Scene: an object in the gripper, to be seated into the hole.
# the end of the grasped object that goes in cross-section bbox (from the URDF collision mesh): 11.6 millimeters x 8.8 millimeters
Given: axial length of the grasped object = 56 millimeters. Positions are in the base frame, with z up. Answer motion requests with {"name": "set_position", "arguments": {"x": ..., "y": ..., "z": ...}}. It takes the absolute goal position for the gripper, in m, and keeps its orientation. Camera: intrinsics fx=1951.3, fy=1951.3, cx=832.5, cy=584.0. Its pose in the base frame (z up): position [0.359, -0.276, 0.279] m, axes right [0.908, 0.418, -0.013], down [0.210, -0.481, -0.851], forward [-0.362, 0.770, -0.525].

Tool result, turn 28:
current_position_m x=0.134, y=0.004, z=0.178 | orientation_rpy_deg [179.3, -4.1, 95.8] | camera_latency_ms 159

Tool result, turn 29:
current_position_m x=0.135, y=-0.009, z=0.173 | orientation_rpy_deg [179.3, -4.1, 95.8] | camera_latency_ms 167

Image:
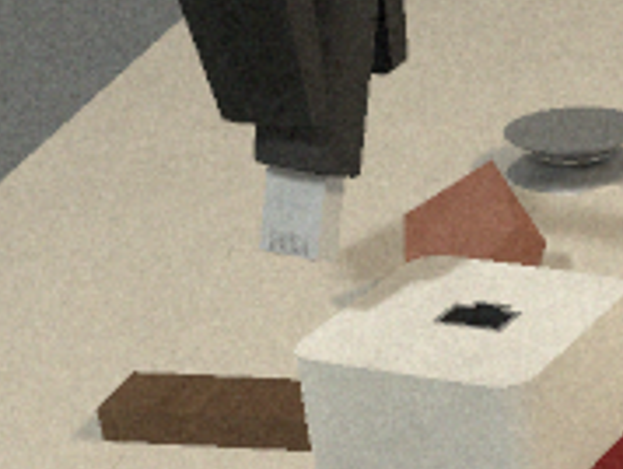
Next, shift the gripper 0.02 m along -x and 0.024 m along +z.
{"name": "set_position", "arguments": {"x": 0.115, "y": -0.009, "z": 0.197}}
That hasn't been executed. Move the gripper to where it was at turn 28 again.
{"name": "set_position", "arguments": {"x": 0.134, "y": 0.004, "z": 0.178}}
